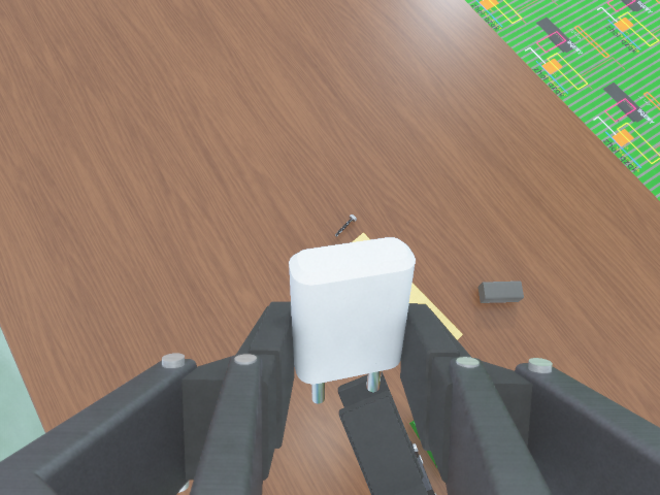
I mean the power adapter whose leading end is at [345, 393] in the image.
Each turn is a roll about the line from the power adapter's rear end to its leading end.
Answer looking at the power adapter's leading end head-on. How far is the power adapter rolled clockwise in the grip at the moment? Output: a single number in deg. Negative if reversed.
15

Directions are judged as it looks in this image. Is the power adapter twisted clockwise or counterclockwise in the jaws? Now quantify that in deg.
counterclockwise, 15°

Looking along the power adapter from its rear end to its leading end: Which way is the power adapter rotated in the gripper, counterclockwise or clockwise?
counterclockwise

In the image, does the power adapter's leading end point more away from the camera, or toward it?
away

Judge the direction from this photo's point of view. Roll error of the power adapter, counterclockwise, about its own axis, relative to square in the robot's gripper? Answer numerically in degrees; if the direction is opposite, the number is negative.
15
